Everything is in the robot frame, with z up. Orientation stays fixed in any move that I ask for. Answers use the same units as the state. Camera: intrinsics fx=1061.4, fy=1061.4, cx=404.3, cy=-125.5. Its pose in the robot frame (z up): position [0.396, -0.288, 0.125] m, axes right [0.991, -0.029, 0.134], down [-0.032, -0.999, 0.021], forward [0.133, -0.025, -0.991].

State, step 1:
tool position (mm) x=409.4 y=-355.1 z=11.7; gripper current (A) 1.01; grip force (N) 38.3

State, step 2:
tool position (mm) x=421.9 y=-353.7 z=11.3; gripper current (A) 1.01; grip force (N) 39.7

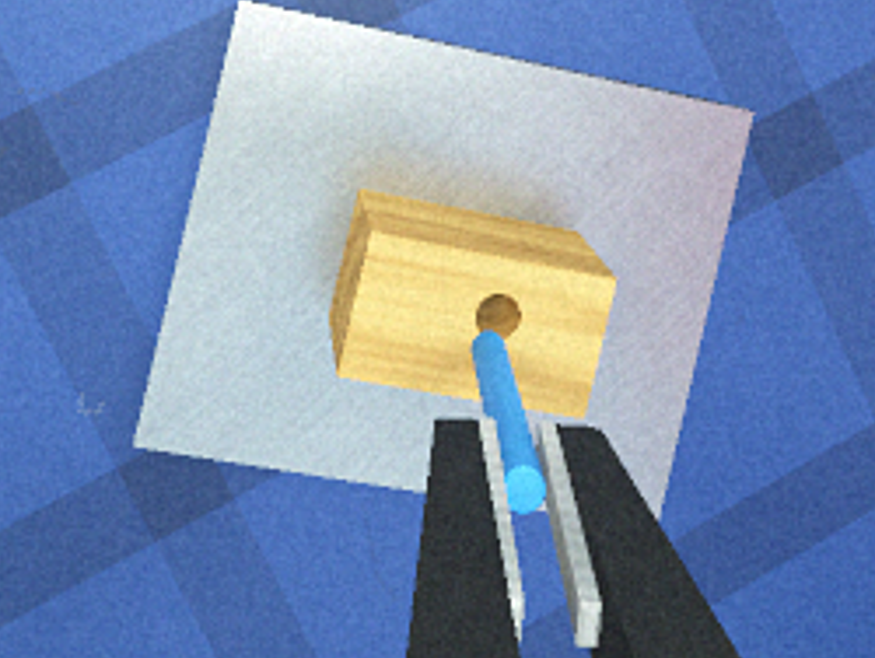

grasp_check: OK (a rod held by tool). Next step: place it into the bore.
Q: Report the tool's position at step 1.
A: x=409.4 y=-355.1 z=11.7
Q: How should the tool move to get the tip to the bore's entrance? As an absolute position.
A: x=423.8 y=-350.3 z=9.6
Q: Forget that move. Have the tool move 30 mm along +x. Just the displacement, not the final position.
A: x=30.0 y=0.0 z=0.0
